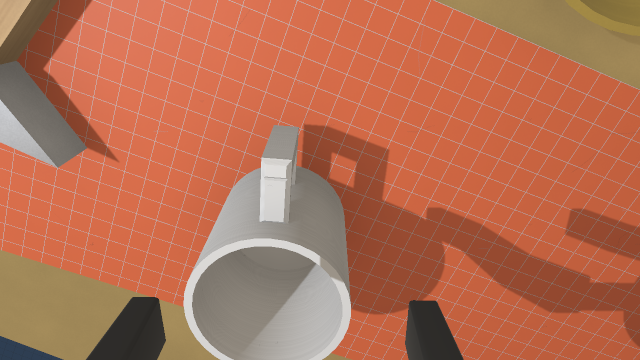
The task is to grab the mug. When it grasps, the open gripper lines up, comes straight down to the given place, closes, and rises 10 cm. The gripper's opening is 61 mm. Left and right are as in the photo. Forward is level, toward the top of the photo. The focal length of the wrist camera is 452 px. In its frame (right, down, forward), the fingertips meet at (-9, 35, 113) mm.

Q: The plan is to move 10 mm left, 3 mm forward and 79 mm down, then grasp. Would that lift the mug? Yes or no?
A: Yes

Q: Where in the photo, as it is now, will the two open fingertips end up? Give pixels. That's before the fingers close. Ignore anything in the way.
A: (202, 184) and (352, 185)

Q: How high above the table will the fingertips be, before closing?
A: 61 mm
